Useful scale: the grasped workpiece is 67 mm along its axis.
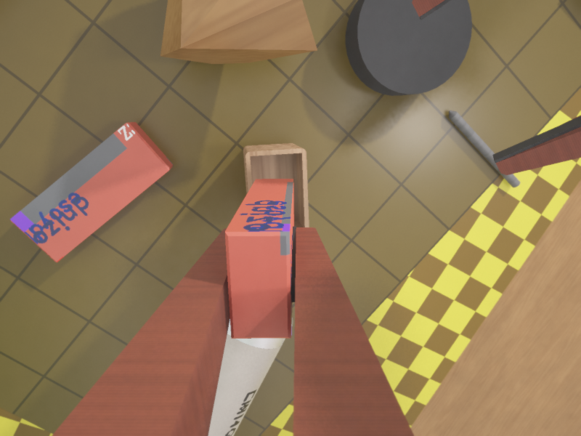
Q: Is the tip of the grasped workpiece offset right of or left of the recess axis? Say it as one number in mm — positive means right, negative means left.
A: -3

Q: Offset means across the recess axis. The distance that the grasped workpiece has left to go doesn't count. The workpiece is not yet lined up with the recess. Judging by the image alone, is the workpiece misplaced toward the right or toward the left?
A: Toward the left

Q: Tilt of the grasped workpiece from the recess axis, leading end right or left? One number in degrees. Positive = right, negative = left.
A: 9

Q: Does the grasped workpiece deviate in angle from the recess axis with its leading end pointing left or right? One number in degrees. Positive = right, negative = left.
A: 9

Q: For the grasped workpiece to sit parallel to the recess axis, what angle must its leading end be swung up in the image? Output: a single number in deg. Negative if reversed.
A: -1

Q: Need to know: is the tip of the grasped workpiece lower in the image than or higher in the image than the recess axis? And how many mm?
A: Lower, 3 mm

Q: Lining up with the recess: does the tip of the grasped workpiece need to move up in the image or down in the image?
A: Up
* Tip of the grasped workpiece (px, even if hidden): (275, 212)
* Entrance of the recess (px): (278, 194)
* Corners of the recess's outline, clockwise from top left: (250, 156), (302, 152), (305, 230), (255, 234)
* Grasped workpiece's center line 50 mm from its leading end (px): (265, 260)
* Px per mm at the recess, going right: 2.3
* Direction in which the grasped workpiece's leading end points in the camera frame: [0.02, -0.27, 0.96]
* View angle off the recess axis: 13 degrees

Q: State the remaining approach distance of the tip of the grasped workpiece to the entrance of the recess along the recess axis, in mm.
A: Can't tell exactly from nearly end-on: probably 8 to 26 mm. A look from the side would help.
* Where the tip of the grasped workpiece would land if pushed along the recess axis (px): (270, 201)
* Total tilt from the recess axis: 9 degrees
